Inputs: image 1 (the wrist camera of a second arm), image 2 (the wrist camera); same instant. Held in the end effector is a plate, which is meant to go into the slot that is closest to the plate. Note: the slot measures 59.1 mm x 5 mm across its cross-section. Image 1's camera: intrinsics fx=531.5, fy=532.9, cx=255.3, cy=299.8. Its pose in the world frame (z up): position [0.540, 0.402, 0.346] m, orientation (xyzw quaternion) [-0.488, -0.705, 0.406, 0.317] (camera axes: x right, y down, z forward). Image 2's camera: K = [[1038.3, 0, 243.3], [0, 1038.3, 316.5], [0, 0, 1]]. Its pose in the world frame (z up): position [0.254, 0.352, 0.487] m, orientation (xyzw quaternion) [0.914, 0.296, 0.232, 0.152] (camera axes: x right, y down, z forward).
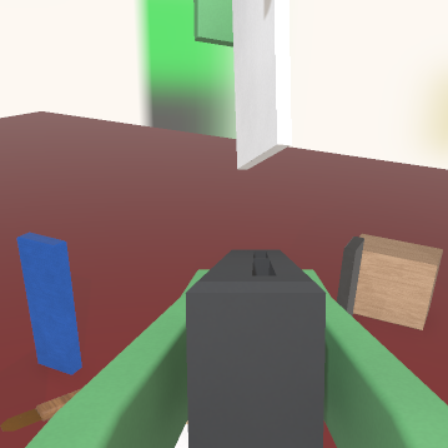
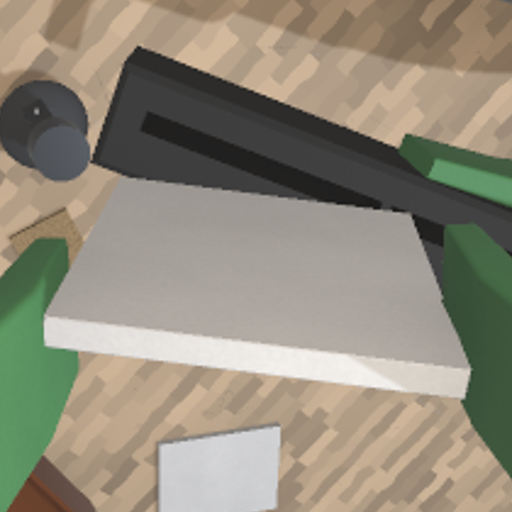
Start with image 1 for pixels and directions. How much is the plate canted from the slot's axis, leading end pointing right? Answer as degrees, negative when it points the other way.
+1.6
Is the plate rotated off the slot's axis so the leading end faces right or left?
Right
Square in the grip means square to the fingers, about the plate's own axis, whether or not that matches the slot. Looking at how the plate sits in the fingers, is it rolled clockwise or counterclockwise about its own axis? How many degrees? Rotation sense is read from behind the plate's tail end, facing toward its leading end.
Clockwise, 9.1°
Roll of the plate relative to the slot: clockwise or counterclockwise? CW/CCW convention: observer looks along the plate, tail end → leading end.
Counterclockwise
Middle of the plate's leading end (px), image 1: (260, 158)
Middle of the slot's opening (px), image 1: (260, 253)
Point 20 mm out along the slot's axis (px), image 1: (260, 199)
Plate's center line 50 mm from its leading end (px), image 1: (256, 13)
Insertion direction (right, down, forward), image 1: [0.00, 0.99, 0.14]
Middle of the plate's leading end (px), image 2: (264, 205)
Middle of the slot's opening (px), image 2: (262, 166)
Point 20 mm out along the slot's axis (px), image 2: (263, 188)
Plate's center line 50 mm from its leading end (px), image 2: (259, 295)
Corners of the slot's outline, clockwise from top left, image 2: (146, 110), (383, 202), (374, 221), (139, 130)
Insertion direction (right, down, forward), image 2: [0.01, -0.36, 0.93]
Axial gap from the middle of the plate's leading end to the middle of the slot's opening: 34 mm
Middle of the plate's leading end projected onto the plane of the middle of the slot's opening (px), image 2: (262, 166)
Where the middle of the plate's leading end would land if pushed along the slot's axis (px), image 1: (260, 254)
